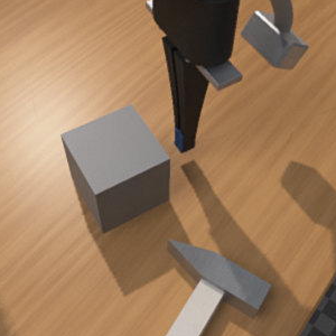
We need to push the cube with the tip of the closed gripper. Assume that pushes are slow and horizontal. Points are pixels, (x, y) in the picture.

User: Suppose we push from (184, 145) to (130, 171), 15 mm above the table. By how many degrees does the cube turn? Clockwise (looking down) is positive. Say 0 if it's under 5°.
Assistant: 0
